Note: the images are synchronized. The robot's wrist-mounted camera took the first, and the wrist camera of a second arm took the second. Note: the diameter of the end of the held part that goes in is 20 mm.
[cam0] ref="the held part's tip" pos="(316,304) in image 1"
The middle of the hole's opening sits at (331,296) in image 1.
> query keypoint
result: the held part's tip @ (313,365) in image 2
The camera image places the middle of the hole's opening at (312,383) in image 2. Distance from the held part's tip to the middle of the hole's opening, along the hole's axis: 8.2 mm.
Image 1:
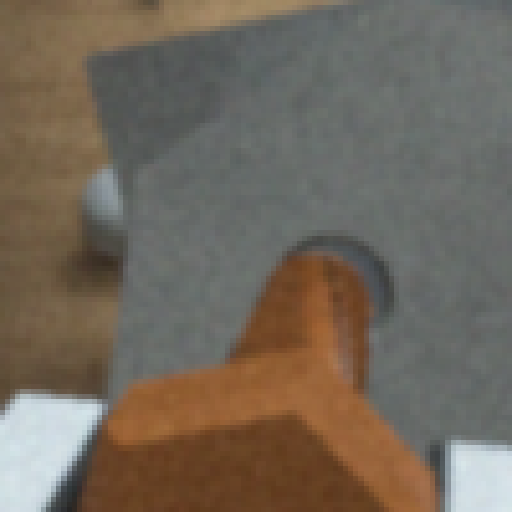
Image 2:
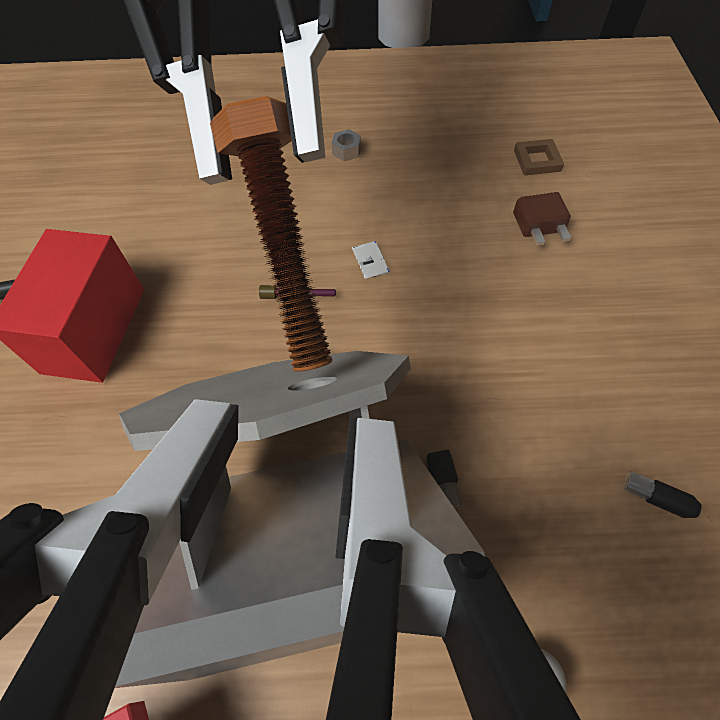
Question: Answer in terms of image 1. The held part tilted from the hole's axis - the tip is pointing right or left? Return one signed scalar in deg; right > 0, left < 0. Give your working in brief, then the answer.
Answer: Tip at (316,304)
50 mm back along its center line: (296,378)
If it were straight, that would be at (281,384)
The difference has a component of 14.8 px right
At about 7.1 px/mm, that's 14.8 / 7.1 = 2.1 mm
Its rear end leans asin(2.1 / 50) = 2° that way, so its tip points left
Answer: -2
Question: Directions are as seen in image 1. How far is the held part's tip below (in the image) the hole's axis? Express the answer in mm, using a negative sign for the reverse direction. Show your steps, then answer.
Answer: Tip at (316,304), hole at (331,296)
Gap along the axis ≈ 8.2 mm
Pushed straight in, it lands at (321,295)
Its miss has a component of 1.4 px toward the top of the picture
Scale that way ≈ 5.22 px/mm
Offset = 1.4 / 5.22 = 0.3 mm
Answer: -0.3
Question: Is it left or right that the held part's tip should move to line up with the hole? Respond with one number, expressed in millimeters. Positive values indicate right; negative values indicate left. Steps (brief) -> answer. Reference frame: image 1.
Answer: Tip at (316,304), hole at (331,296)
Gap along the axis ≈ 8.2 mm
Pushed straight in, it lands at (321,295)
Its miss has a component of 10.7 px left
Scale that way ≈ 5.34 px/mm
Offset = 10.7 / 5.34 = 2.0 mm
Answer: 2.0
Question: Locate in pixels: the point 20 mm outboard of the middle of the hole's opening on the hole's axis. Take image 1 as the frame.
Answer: (321,321)
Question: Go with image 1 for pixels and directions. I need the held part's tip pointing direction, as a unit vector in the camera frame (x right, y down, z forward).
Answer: [-0.03, -0.21, 0.98]
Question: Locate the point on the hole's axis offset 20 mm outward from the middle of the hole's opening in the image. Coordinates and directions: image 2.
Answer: (304,341)
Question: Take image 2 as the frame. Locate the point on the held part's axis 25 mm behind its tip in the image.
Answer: (300,313)
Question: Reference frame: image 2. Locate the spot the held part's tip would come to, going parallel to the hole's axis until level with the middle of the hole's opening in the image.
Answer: (316,382)
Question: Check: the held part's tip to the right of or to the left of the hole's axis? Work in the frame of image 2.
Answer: Right
